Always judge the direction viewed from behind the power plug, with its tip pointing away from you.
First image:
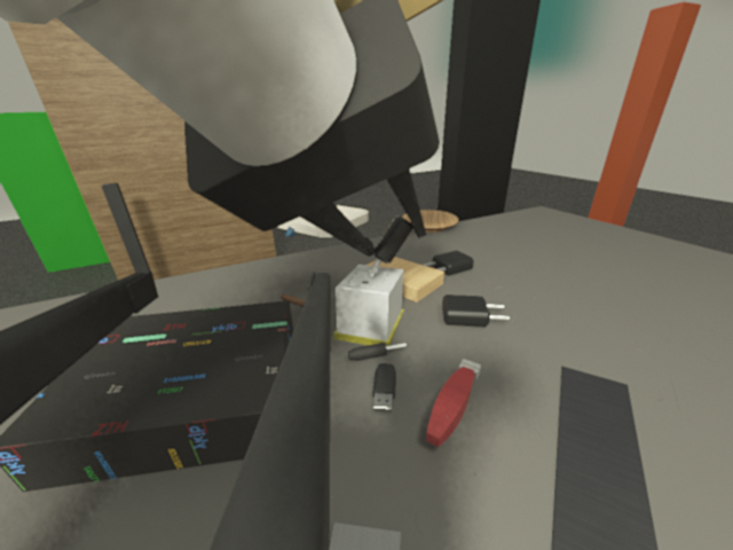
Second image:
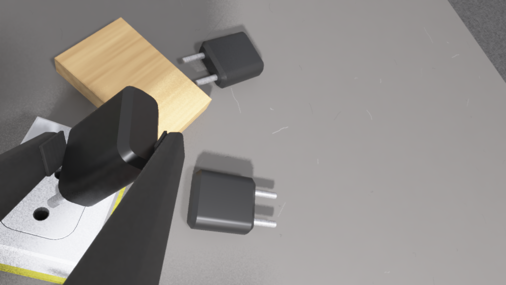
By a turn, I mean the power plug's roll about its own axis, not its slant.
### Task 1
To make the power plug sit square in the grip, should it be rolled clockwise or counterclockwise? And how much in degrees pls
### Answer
13 degrees clockwise

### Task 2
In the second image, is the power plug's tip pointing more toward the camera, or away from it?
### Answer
away
